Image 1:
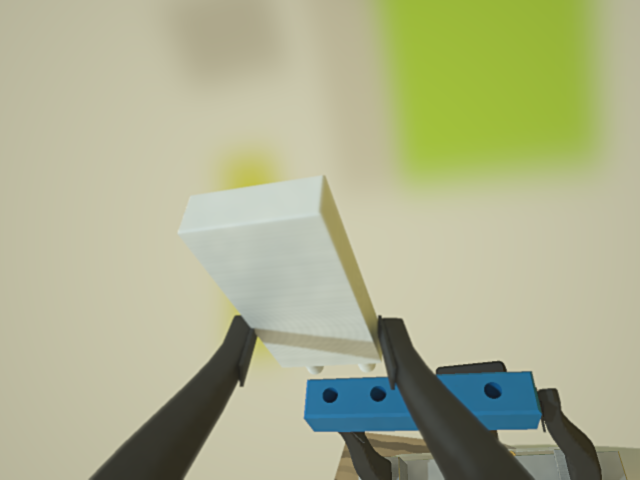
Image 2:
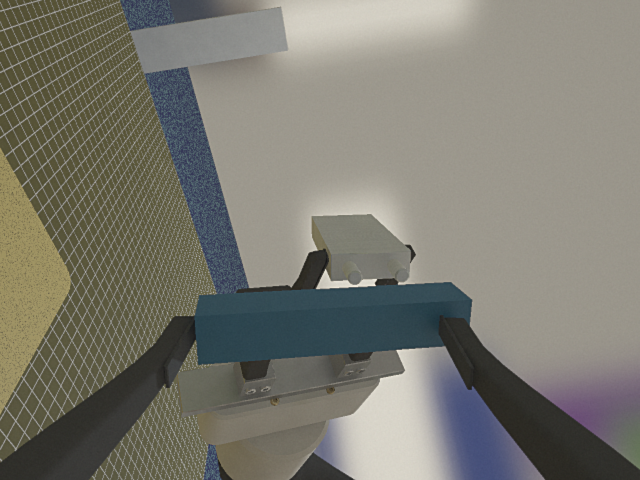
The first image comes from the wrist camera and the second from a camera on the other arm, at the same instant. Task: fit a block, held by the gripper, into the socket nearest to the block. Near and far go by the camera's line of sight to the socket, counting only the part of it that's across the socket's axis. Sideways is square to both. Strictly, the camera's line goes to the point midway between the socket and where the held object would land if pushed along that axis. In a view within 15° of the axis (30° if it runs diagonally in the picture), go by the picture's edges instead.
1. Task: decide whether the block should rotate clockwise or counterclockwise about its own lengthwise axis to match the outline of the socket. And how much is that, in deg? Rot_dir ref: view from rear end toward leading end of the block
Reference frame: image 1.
1° counterclockwise
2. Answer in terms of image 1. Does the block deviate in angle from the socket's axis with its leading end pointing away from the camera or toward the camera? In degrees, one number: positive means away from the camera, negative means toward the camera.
-1
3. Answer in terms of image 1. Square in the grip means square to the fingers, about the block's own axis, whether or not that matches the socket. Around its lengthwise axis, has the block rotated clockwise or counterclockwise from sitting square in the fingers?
Clockwise
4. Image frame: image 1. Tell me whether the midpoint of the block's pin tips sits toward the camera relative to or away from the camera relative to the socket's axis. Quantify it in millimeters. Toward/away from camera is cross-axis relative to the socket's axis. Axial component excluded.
2 mm away
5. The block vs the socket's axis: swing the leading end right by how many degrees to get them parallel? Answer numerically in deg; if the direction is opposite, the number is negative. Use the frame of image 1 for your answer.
-2
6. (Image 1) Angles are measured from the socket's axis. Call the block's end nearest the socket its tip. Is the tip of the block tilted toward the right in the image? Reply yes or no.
yes
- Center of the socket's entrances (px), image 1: (353, 394)
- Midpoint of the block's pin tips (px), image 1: (341, 366)
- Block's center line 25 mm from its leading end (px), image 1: (321, 329)
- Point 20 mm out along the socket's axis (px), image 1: (342, 370)
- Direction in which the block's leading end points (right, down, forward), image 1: [0.27, 0.62, 0.74]
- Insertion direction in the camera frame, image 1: [0.24, 0.62, 0.74]
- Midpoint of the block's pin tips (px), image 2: (379, 277)
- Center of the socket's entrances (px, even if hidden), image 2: (394, 303)
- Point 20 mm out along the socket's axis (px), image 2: (377, 281)
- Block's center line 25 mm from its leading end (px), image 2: (364, 256)
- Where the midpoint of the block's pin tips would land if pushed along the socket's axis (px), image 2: (395, 297)
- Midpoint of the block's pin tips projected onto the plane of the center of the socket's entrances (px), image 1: (352, 389)
